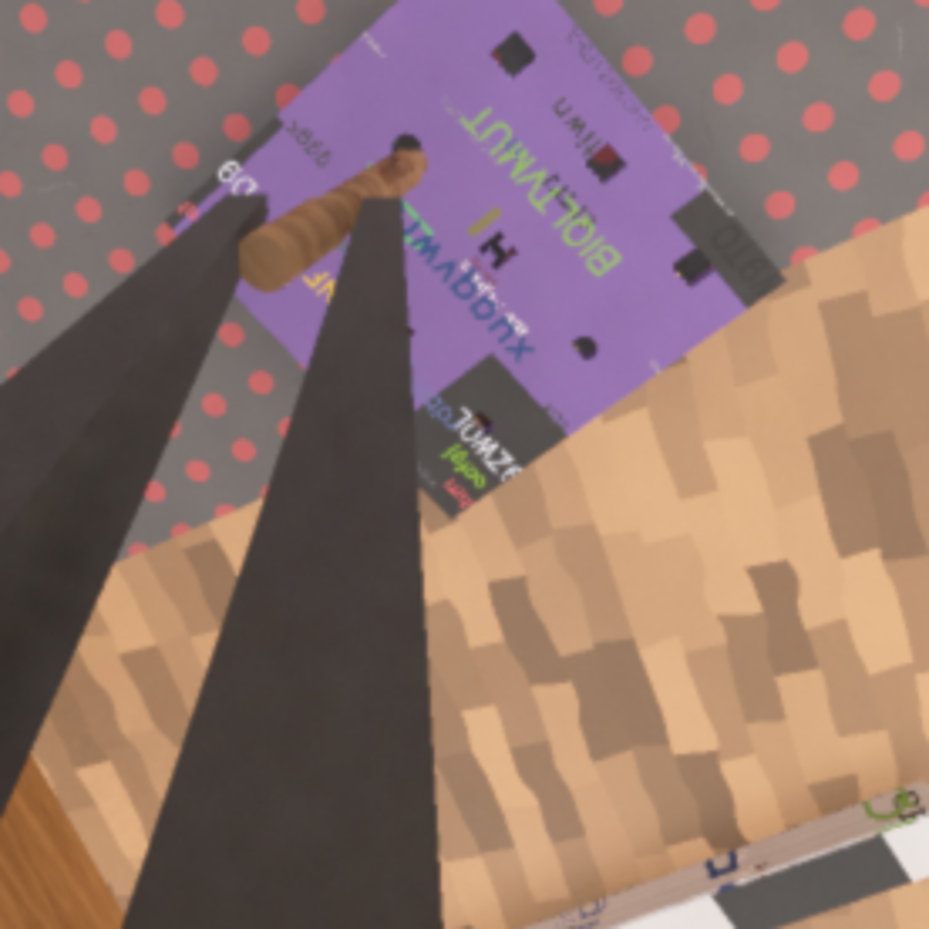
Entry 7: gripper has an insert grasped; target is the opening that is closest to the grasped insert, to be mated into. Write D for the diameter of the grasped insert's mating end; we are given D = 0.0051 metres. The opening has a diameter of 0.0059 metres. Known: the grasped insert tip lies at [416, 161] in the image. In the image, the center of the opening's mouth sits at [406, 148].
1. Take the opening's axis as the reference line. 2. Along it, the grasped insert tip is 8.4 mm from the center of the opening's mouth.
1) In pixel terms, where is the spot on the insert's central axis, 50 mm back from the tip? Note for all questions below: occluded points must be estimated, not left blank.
[282, 249]
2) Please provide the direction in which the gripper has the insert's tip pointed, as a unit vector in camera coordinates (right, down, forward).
[0.36, -0.33, 0.87]
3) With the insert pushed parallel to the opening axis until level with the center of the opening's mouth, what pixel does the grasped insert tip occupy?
[421, 153]
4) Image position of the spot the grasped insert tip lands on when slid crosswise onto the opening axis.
[400, 157]
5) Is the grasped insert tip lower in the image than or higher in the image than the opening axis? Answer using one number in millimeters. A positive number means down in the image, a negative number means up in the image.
0.8
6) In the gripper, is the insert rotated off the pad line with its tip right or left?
Right
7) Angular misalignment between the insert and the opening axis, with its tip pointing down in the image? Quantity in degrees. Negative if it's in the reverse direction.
-4
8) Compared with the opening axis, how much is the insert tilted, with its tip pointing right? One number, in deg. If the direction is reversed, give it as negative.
16
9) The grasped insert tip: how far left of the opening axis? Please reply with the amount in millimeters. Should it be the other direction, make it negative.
-2.9
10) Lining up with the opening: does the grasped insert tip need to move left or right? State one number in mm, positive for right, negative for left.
-2.9
